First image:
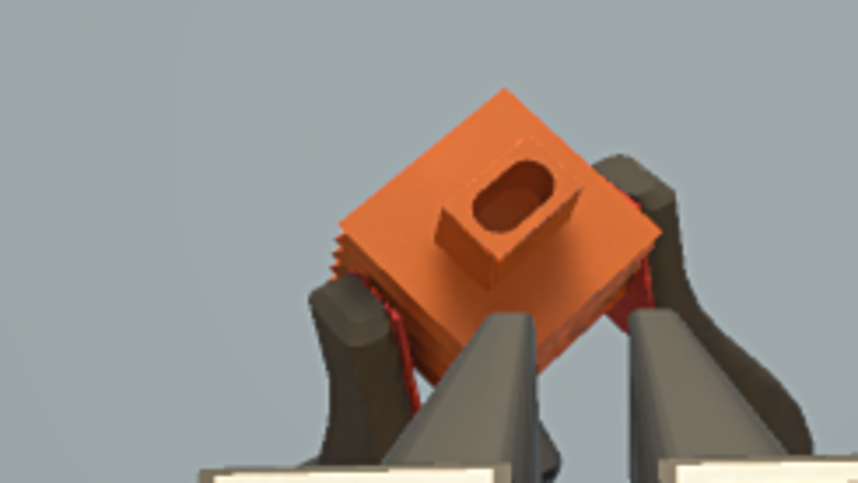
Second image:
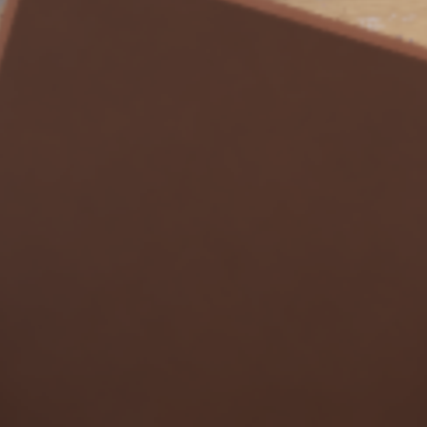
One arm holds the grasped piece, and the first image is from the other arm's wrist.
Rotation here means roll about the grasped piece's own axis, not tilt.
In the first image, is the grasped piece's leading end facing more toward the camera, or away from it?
toward
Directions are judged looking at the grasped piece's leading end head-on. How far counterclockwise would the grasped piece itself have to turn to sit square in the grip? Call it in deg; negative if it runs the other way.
-16
